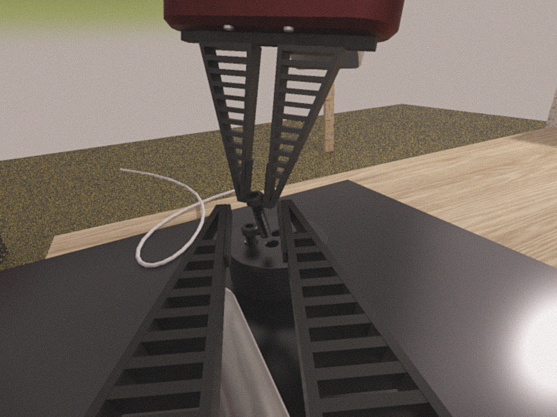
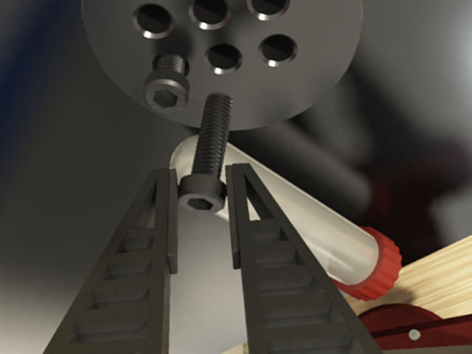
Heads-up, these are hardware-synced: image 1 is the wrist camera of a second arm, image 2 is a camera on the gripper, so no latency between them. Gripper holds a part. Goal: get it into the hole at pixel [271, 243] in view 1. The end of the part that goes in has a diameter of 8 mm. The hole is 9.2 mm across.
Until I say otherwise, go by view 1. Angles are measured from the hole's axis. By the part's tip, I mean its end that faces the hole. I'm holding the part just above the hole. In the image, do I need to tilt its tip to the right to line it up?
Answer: No

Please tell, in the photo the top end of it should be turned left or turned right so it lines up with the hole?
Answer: right

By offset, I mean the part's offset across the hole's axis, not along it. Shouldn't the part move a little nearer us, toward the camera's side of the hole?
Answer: No

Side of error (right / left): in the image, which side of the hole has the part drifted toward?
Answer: Left

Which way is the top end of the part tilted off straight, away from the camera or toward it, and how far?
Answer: Toward the camera, 6 degrees
